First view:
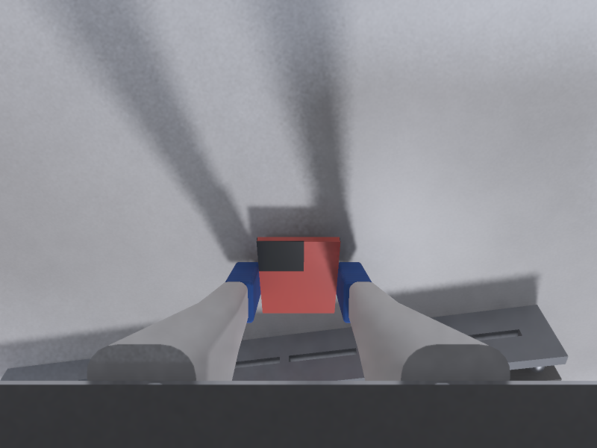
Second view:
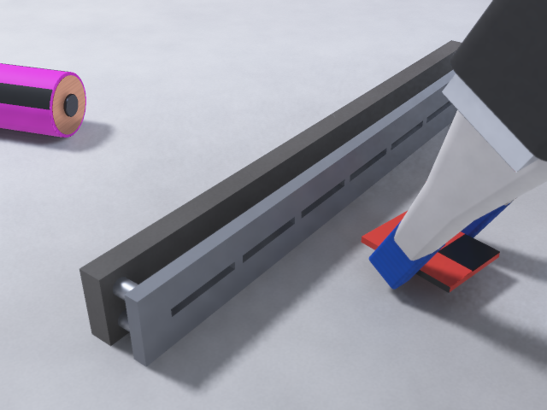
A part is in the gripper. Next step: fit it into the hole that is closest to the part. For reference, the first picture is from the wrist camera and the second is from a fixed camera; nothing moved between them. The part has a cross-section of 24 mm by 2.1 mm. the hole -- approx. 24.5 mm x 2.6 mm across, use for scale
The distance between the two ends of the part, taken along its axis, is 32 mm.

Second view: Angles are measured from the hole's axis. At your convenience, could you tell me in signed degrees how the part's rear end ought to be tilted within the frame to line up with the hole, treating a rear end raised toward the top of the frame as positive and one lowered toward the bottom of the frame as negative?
+6.1°
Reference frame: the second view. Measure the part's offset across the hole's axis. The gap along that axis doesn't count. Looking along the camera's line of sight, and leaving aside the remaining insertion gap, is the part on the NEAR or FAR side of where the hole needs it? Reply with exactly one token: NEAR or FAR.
FAR
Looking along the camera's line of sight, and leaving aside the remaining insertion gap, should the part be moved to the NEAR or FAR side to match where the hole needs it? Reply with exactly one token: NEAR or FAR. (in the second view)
NEAR
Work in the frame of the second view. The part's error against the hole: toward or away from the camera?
Away
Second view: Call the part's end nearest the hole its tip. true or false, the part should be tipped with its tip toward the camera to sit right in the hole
true
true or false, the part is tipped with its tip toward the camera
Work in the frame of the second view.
false
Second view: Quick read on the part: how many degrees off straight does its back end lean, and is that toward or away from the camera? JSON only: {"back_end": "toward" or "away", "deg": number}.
{"back_end": "toward", "deg": 9.3}
